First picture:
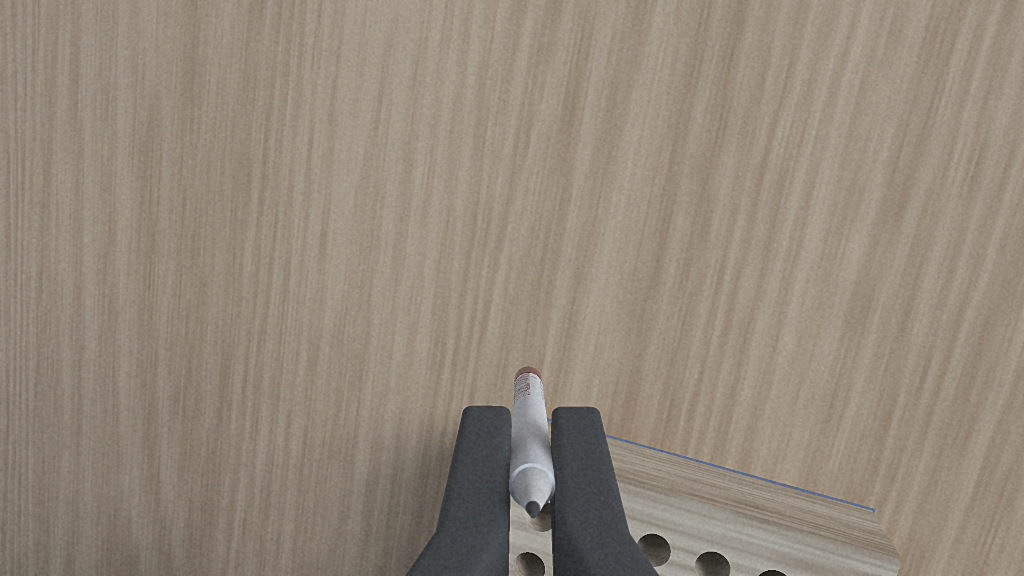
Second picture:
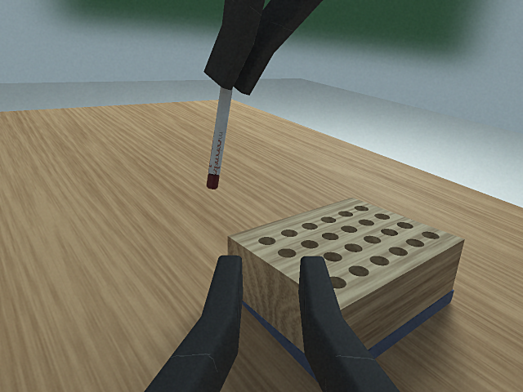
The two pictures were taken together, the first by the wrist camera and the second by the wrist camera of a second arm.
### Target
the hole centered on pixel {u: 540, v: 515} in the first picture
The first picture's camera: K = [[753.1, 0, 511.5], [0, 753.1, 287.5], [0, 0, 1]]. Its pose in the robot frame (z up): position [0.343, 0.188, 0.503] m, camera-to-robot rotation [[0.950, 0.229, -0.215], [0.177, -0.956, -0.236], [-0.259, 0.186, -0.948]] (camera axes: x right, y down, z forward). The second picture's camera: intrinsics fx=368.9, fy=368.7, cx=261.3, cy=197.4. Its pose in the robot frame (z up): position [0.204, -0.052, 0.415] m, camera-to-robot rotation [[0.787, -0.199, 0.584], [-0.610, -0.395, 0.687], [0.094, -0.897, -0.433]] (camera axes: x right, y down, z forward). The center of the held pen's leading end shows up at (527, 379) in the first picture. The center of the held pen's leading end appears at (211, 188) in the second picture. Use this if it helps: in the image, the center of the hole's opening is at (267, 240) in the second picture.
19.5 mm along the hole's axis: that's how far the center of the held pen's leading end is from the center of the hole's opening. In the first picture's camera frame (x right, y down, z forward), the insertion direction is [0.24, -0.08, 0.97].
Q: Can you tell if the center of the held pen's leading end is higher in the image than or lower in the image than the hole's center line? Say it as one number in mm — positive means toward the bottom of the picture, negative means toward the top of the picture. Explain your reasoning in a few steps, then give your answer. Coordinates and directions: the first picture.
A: Leading end at (527, 379), hole at (540, 515)
Gap along the axis ≈ 19.5 mm
Pushed straight in, it lands at (542, 365)
Its miss has a component of 150.1 px toward the top of the picture
Scale that way ≈ 3.43 px/mm
Offset = 150.1 / 3.43 = 43.8 mm
Answer: -43.8
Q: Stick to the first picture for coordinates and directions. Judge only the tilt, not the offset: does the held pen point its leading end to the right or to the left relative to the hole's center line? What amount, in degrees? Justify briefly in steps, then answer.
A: Leading end at (527, 379)
50 mm back along its center line: (529, 431)
If it were straight, that would be at (471, 430)
The difference has a component of 56.5 px to the right
At about 5.02 px/mm, that's 56.5 / 5.02 = 11.3 mm
Its tail end leans asin(11.3 / 50) = 13° that way, so its leading end points to the left
Answer: 13° left
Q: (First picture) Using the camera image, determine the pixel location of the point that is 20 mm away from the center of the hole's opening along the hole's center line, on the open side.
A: (525, 544)
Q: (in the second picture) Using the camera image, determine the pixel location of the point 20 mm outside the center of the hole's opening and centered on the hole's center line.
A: (268, 207)
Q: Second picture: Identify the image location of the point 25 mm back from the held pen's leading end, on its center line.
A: (217, 147)
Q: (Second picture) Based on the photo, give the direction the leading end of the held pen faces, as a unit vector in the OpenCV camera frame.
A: [-0.17, 0.97, 0.18]
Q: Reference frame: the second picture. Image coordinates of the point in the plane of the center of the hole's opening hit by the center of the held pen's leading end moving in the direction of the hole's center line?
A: (212, 218)
